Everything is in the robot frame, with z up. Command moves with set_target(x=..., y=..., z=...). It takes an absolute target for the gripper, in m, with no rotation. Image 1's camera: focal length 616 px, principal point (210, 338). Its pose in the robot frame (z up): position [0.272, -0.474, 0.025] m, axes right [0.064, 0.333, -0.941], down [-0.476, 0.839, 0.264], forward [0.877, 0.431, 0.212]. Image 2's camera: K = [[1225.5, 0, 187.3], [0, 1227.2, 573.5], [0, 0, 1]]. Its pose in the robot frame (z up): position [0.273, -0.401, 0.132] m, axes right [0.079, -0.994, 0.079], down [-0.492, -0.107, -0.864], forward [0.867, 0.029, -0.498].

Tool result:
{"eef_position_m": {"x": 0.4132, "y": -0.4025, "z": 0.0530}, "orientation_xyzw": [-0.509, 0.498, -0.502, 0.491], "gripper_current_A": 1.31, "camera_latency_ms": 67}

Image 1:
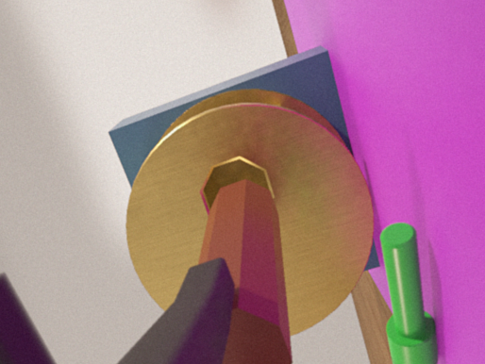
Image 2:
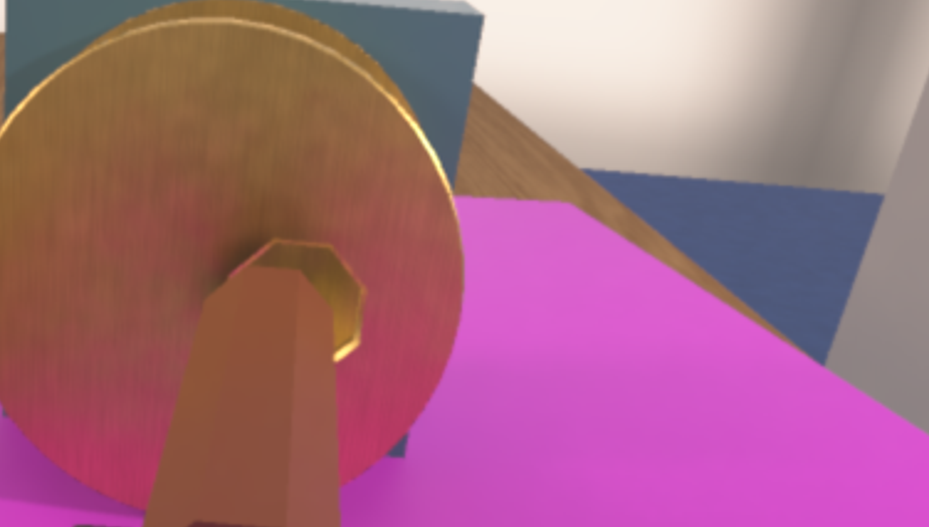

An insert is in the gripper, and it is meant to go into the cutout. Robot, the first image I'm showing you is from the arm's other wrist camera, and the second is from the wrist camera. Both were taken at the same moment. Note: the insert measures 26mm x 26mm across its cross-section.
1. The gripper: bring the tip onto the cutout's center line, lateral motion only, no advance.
set_target(x=0.4132, y=-0.4080, z=0.0545)

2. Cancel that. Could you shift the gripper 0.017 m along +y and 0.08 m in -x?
set_target(x=0.3332, y=-0.3855, z=0.0530)
